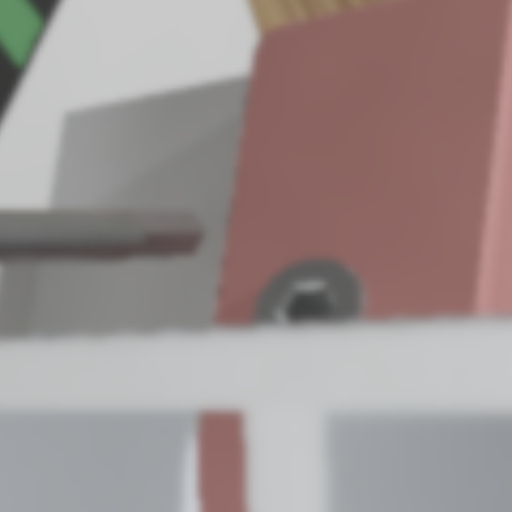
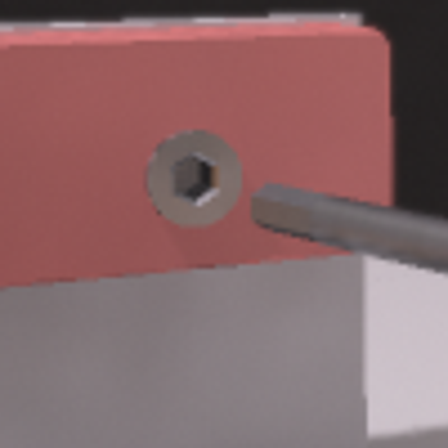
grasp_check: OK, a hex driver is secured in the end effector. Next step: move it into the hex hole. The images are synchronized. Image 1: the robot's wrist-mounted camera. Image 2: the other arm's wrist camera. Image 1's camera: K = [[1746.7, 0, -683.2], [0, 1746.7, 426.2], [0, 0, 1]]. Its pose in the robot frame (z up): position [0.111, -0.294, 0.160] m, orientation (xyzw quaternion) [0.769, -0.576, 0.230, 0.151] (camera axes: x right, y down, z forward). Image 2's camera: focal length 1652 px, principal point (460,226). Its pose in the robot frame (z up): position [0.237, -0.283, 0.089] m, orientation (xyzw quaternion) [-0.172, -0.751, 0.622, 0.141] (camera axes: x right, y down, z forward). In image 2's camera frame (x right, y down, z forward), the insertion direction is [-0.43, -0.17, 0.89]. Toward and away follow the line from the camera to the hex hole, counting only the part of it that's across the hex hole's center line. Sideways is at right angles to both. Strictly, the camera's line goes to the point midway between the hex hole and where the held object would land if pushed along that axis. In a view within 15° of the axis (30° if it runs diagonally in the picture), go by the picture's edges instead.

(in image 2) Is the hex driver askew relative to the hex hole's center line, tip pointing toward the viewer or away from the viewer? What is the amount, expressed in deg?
Toward, 19°
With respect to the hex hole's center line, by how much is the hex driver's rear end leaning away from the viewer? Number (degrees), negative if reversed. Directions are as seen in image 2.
+19
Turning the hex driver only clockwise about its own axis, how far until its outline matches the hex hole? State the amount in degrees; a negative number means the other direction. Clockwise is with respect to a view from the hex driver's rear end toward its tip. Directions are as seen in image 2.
-2
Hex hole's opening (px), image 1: (305,308)
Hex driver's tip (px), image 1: (183,233)
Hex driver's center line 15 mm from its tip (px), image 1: (88,235)
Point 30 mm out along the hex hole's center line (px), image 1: (143,209)
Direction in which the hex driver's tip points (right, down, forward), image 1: [0.86, -0.06, 0.51]
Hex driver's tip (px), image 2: (265,205)
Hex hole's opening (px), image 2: (195,179)
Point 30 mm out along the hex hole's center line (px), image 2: (281,221)
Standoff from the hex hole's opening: 23.9 mm
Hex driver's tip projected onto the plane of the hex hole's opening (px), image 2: (198,174)
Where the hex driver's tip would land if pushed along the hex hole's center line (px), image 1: (310,311)
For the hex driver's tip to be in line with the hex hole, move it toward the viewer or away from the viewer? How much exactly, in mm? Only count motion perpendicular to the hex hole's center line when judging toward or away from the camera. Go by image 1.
Away, 0.7 mm
